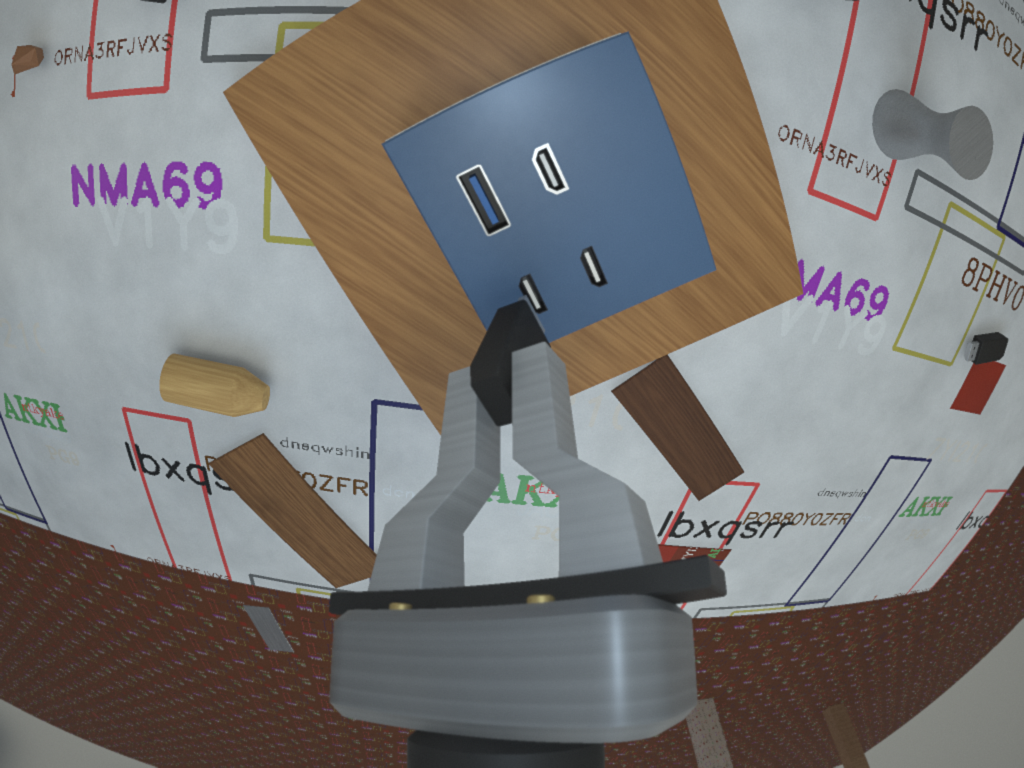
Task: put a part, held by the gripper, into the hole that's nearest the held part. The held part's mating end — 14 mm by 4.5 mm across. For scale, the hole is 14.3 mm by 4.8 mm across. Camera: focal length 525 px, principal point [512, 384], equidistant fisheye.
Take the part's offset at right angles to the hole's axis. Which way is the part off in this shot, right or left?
It's off to the left.

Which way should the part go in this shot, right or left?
It should go right.

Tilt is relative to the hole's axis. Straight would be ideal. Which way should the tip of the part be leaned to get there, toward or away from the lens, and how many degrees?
Away from the lens, 2°

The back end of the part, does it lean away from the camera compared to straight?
Yes

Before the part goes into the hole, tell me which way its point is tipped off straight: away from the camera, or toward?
Toward

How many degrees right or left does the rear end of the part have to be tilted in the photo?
16° right.

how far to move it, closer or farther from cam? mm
closer, 3.2 mm

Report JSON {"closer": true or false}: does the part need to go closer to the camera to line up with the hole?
{"closer": true}

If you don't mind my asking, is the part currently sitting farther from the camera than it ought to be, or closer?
farther
